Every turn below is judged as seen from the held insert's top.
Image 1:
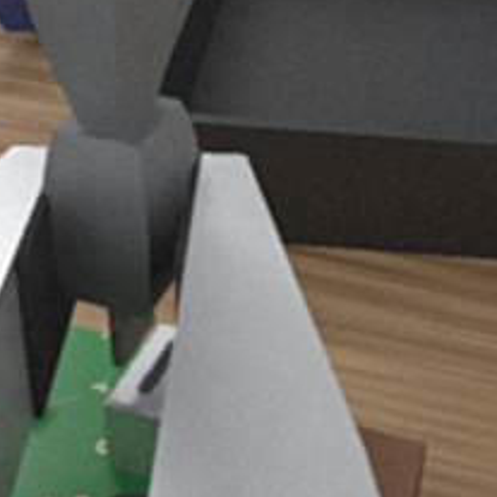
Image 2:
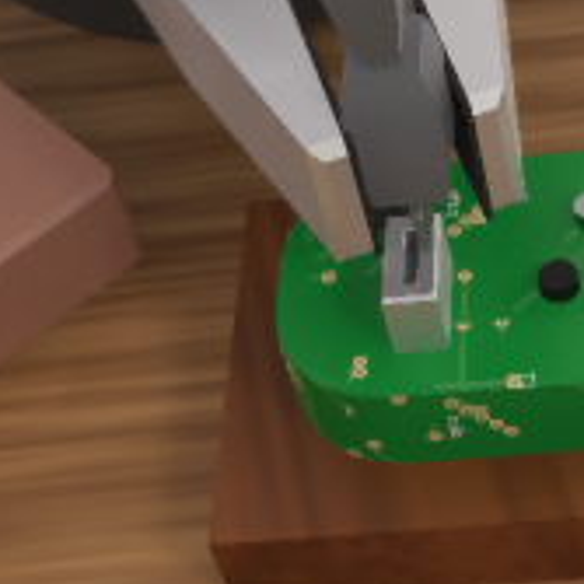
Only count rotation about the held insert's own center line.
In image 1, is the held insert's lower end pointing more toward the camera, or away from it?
away

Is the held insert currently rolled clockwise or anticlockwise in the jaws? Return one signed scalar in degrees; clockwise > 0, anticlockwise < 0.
+19

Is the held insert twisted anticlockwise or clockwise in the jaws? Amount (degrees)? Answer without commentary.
clockwise, 19°
